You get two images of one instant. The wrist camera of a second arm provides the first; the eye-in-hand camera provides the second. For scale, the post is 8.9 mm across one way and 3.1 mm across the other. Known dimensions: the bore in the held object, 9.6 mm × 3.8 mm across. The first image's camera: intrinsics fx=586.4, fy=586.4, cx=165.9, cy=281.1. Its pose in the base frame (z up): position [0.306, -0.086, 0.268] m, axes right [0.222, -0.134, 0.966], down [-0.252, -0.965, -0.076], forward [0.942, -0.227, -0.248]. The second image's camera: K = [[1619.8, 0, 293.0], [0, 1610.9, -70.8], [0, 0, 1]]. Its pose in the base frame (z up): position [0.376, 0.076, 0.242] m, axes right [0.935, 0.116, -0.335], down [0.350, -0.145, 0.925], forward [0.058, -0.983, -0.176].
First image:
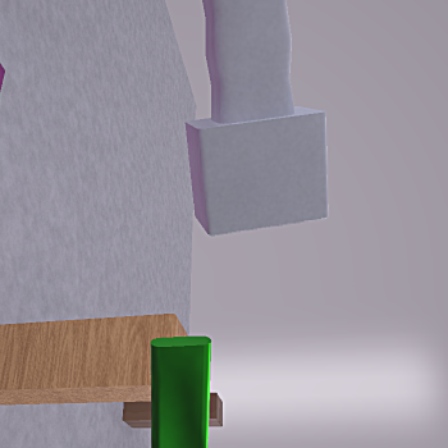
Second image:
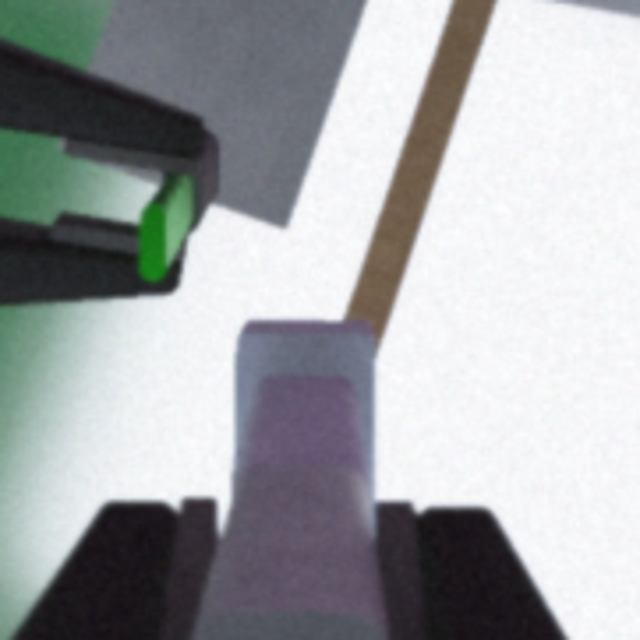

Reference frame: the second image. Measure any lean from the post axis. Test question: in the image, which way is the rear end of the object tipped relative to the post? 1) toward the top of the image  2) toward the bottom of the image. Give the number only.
1

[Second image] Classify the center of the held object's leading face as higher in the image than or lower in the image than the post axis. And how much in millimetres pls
Lower, 15.8 mm

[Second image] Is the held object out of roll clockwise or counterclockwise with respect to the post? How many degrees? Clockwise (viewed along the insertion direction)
0°

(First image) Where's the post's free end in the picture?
[181, 341]

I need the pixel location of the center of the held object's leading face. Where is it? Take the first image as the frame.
[258, 217]

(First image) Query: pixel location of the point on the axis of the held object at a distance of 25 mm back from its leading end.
[247, 60]

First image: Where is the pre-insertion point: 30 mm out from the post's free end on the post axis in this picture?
[183, 128]

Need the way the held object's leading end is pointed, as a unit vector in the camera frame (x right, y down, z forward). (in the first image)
[0.12, 0.93, 0.35]

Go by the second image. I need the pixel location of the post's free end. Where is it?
[153, 242]

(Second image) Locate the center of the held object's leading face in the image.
[306, 412]

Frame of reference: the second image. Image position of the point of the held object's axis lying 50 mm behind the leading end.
[301, 510]

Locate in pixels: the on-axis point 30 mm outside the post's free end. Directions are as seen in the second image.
[120, 295]

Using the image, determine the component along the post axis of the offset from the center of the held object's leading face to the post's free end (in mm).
13.5 mm

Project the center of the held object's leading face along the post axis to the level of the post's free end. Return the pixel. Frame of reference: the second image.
[307, 380]

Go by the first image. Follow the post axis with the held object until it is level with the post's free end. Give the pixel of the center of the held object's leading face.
[253, 292]

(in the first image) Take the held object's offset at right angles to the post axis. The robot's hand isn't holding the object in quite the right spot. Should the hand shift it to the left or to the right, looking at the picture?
It should shift it to the left.

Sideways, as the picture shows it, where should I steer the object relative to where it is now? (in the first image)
Further left
